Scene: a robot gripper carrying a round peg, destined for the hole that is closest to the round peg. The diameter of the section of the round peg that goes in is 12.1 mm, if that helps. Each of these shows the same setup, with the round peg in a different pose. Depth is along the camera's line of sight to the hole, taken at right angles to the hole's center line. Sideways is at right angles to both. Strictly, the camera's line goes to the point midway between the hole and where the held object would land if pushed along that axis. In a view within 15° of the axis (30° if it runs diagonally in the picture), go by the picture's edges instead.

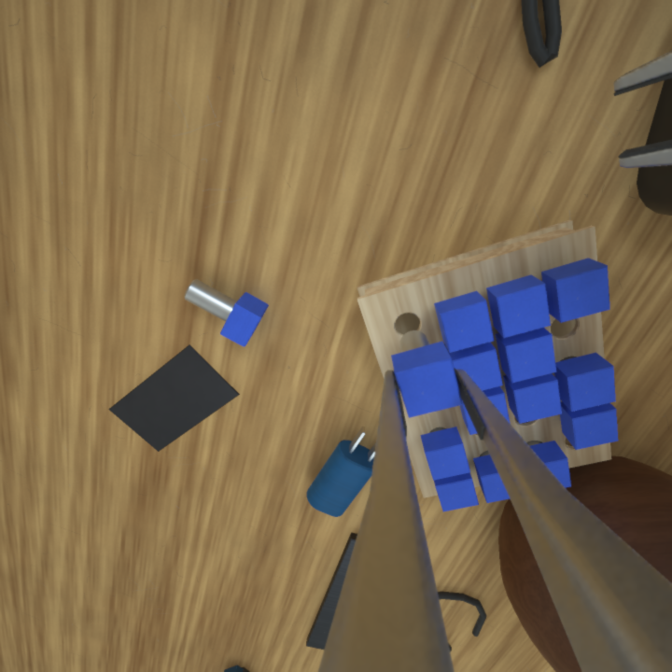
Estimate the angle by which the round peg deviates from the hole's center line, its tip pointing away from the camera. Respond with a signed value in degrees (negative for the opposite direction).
0
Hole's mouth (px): (407, 325)
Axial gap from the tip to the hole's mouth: 19.7 mm

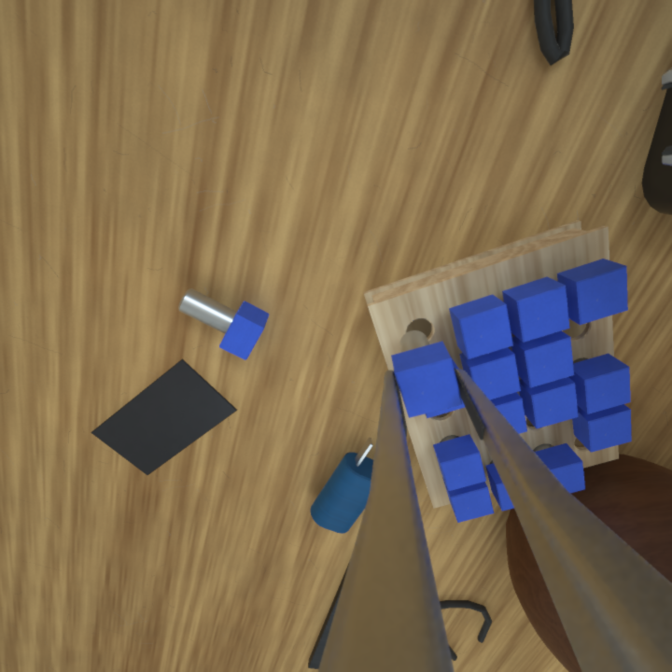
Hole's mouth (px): (420, 331)
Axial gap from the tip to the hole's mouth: 11.3 mm

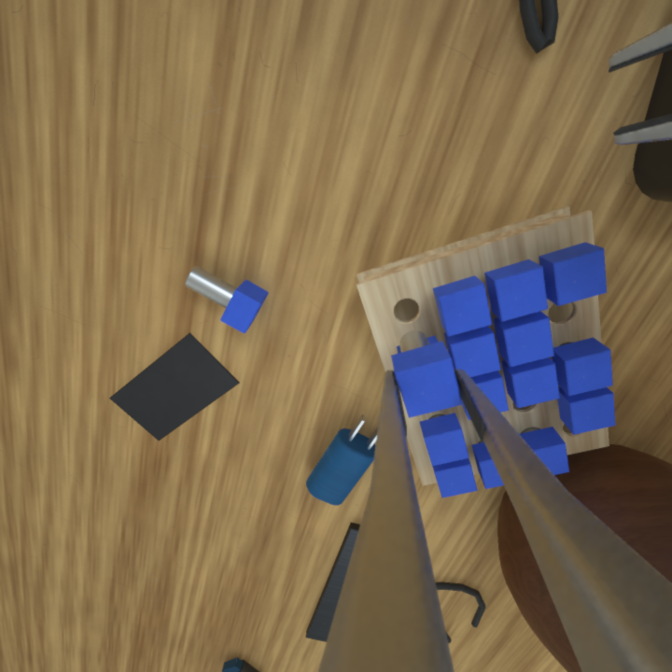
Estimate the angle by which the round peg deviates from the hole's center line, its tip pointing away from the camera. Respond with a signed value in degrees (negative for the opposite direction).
0
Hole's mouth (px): (406, 311)
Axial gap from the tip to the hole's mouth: 23.8 mm

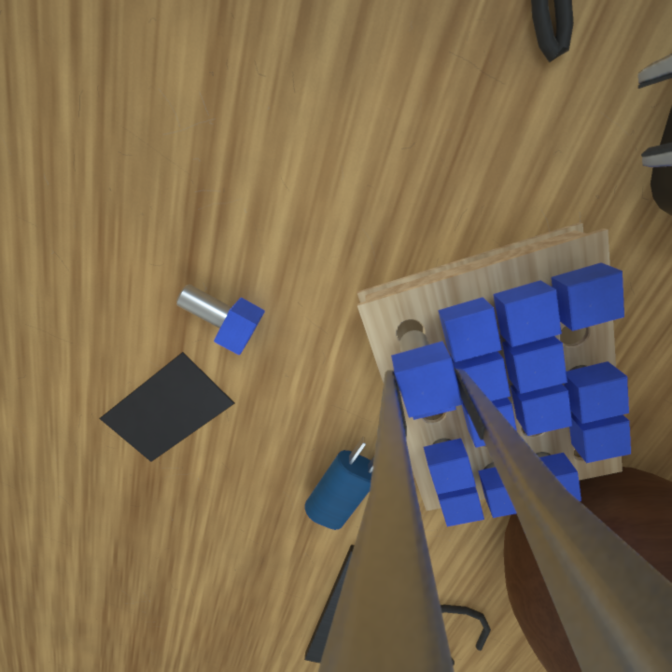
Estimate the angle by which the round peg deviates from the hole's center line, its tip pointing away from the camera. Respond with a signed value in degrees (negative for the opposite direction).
0
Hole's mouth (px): (410, 332)
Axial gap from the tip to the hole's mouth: 10.6 mm

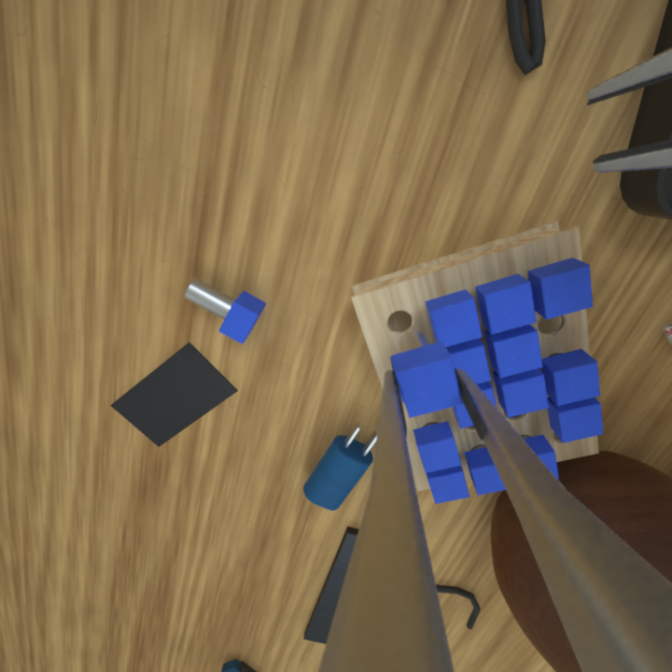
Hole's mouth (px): (400, 322)
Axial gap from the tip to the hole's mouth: 26.1 mm

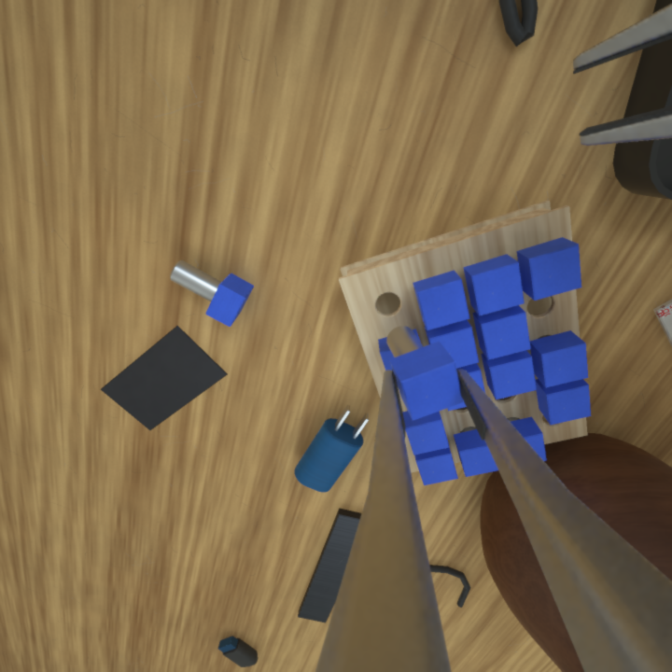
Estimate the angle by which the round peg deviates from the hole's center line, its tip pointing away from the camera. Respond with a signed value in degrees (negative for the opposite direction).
-7
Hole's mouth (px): (388, 304)
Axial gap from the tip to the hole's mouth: 28.4 mm

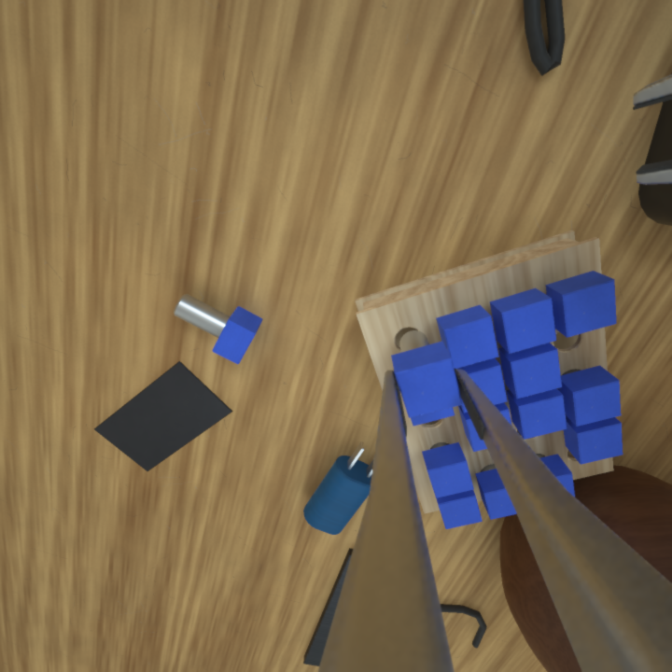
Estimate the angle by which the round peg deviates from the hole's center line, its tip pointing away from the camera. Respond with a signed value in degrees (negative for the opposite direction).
1
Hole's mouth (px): (408, 339)
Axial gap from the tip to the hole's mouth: 11.3 mm

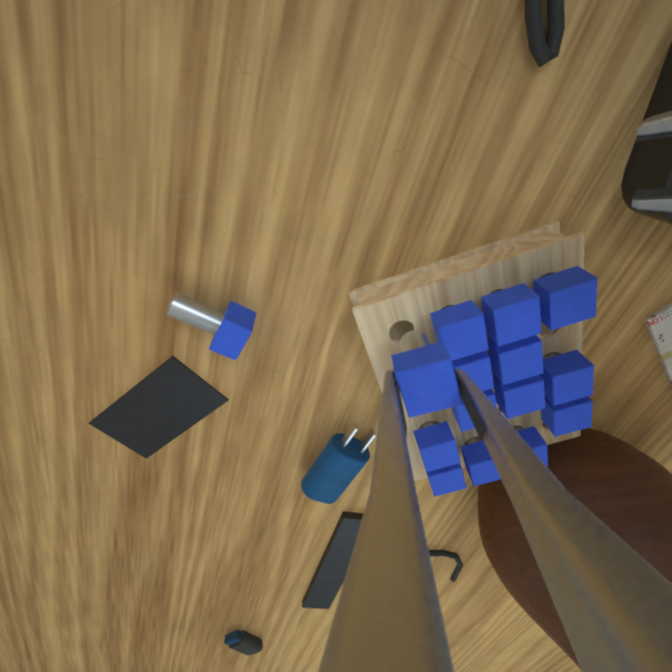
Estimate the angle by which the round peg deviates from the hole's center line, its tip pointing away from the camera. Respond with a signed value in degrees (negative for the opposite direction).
10
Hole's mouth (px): (402, 332)
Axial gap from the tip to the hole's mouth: 18.3 mm
